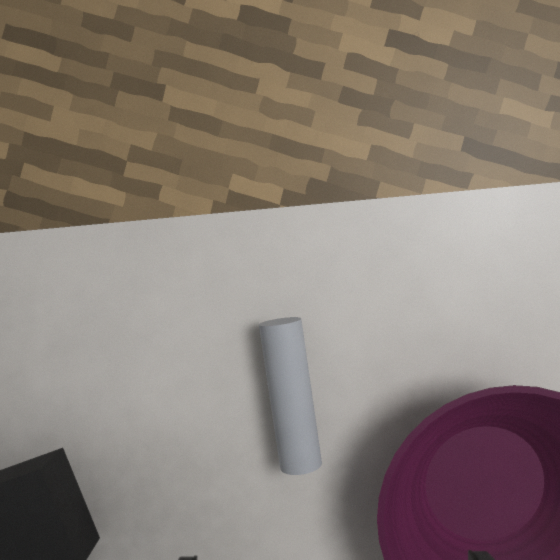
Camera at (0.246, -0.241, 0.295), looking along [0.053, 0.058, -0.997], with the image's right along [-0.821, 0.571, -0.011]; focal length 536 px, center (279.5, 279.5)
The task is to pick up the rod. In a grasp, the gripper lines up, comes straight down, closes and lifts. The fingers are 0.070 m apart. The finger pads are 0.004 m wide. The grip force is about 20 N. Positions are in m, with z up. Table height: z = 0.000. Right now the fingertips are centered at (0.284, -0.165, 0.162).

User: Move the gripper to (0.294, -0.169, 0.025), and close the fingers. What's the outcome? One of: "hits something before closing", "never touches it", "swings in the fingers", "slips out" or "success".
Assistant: never touches it

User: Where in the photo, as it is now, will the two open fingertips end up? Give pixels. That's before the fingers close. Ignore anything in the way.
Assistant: (220, 409) and (356, 405)

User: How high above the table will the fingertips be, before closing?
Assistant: 0.025 m
